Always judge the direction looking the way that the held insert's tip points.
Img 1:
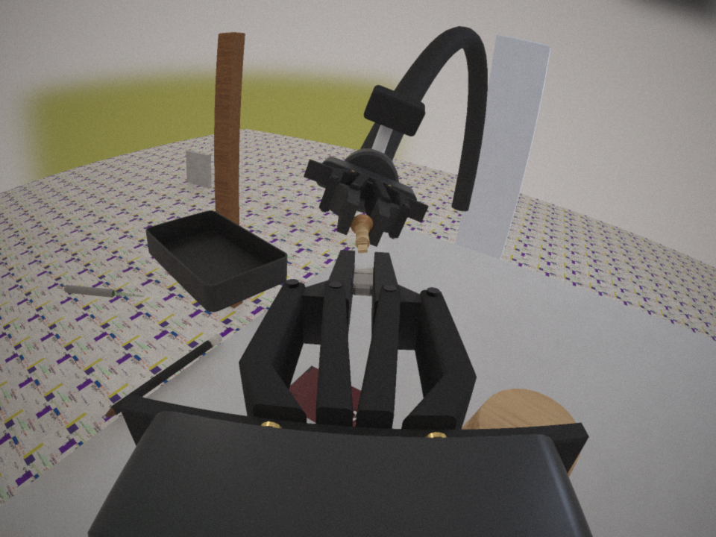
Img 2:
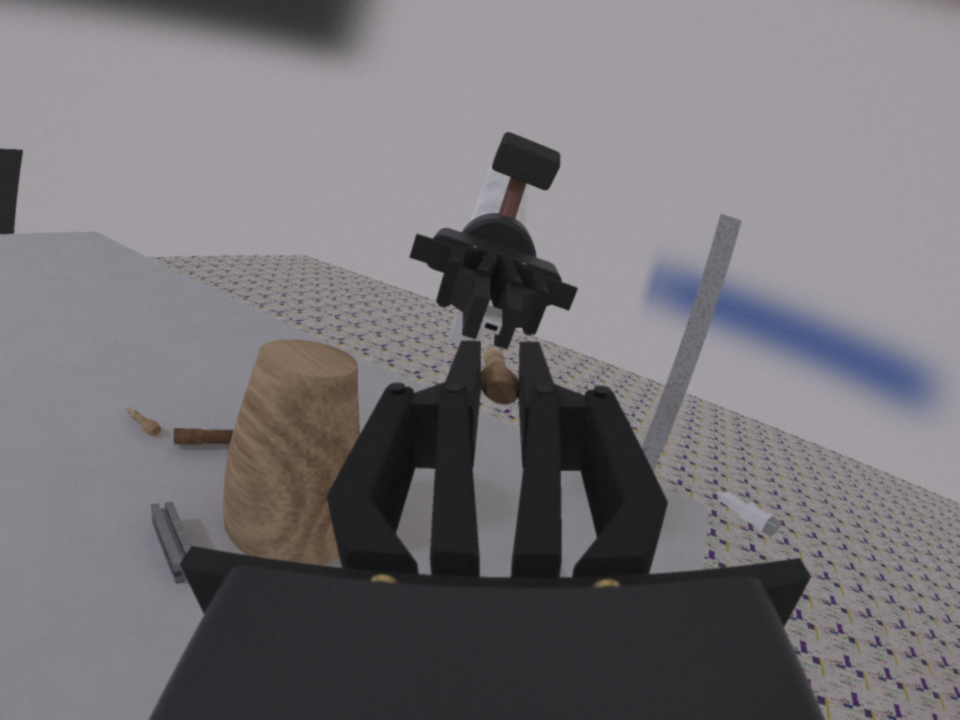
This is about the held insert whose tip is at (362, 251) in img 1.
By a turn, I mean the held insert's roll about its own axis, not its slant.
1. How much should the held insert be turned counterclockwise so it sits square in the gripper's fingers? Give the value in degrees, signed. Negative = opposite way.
+26
